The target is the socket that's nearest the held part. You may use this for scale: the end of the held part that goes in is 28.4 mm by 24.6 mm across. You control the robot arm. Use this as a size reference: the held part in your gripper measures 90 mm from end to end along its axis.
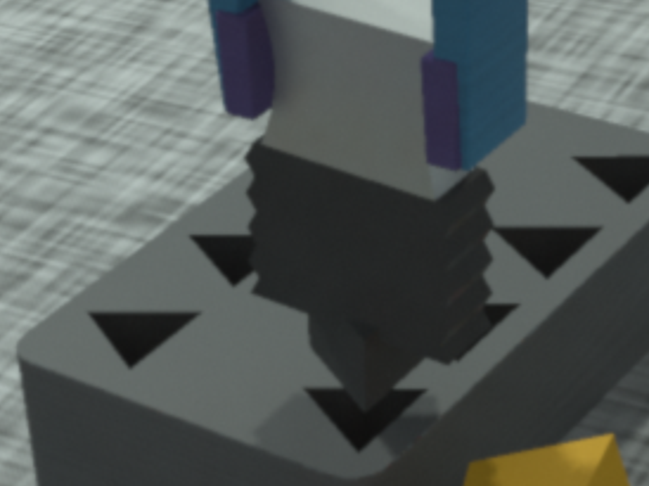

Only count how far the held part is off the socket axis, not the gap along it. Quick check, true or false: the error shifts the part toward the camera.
False

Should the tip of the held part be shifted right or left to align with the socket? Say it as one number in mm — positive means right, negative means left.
-1.8

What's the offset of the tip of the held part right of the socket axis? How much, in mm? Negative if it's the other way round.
1.8

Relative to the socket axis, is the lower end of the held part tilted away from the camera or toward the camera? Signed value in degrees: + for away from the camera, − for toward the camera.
0.9

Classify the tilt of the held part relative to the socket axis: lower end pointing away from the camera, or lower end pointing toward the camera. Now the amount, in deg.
Away, 0.9°

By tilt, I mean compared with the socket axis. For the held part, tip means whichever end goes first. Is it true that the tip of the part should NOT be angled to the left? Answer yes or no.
yes
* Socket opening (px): (363,409)
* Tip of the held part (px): (369,371)
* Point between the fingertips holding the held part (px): (372,116)
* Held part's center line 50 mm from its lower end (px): (367,176)
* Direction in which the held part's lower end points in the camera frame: [0.04, 0.81, 0.59]
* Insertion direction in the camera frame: [0.07, 0.82, 0.57]
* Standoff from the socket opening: 8.4 mm
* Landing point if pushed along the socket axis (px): (370,402)
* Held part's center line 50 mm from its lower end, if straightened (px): (360,175)
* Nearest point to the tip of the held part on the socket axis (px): (361,378)
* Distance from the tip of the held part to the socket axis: 3.3 mm
